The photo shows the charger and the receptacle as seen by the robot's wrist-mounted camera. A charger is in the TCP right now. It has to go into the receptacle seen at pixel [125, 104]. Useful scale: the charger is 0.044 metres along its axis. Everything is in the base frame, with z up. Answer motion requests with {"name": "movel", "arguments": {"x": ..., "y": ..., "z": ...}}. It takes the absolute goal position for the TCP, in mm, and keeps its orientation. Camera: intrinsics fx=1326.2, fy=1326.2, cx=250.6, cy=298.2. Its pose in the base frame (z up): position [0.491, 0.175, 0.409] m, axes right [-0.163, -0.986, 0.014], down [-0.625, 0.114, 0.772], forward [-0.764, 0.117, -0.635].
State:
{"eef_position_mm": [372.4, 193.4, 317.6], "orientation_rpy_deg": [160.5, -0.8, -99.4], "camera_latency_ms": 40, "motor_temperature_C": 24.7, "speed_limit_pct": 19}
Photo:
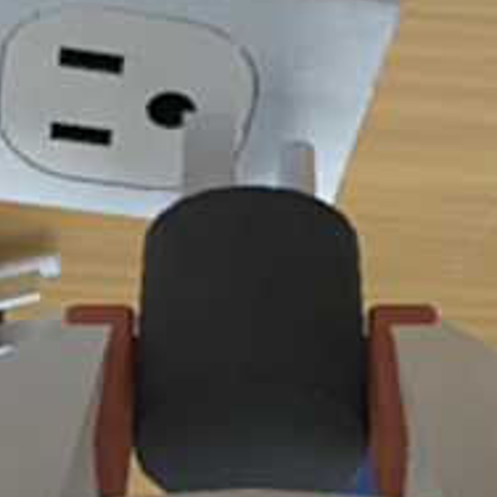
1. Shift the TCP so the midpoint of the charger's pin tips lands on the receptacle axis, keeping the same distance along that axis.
{"name": "movel", "arguments": {"x": 378.4, "y": 208.6, "z": 317.6}}
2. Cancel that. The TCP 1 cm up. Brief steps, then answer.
Now at [372.4, 193.4, 317.6]
Move by [0.0, 0.0, 10.0]
x: 372.4 + 0.0 = 372.4
y: 193.4 + 0.0 = 193.4
z: 317.6 + 10.0 = 327.6
Answer: {"name": "movel", "arguments": {"x": 372.4, "y": 193.4, "z": 327.6}}
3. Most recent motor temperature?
24.7 C
